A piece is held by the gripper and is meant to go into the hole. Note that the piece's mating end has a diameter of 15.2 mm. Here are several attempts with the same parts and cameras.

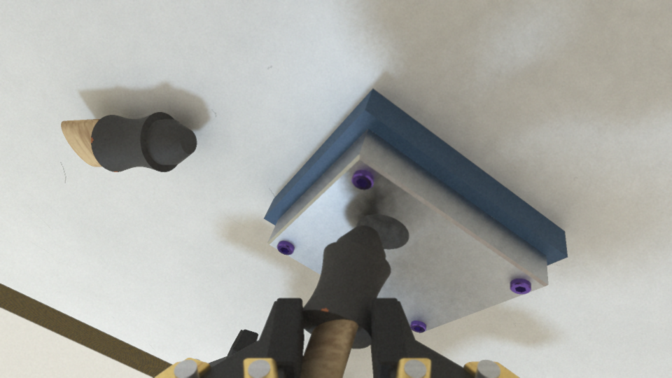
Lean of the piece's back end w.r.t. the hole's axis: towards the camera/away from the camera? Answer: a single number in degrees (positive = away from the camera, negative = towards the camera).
3
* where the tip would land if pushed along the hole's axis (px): [367, 229]

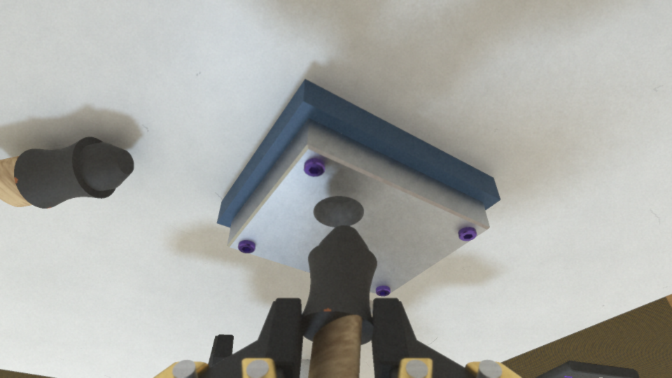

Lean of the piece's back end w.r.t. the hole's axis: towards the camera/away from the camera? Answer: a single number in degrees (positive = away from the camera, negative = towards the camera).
-3
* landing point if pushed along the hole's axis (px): [344, 211]

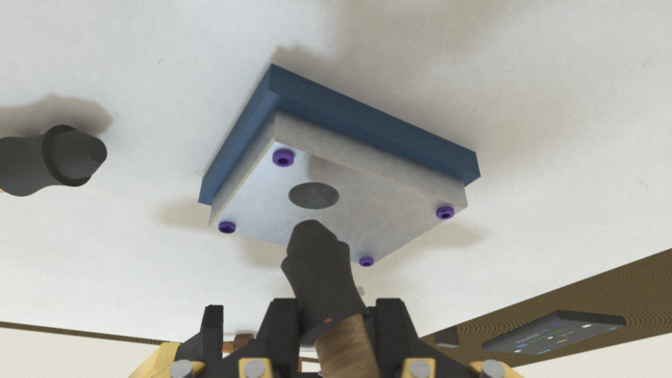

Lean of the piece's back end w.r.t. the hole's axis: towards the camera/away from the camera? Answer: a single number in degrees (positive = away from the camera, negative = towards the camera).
-1
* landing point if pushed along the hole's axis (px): [307, 189]

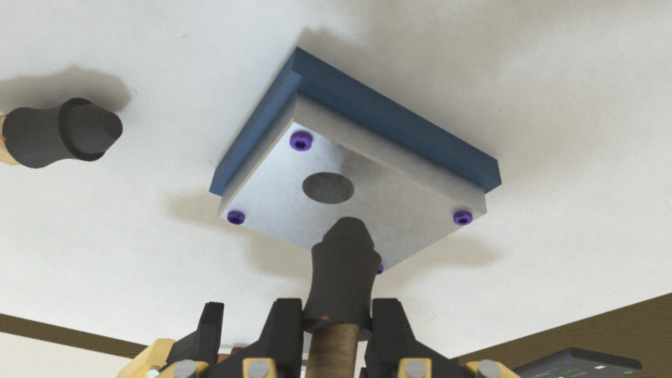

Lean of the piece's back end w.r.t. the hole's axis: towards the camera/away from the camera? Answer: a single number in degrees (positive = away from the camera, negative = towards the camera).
5
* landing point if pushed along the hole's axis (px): [353, 193]
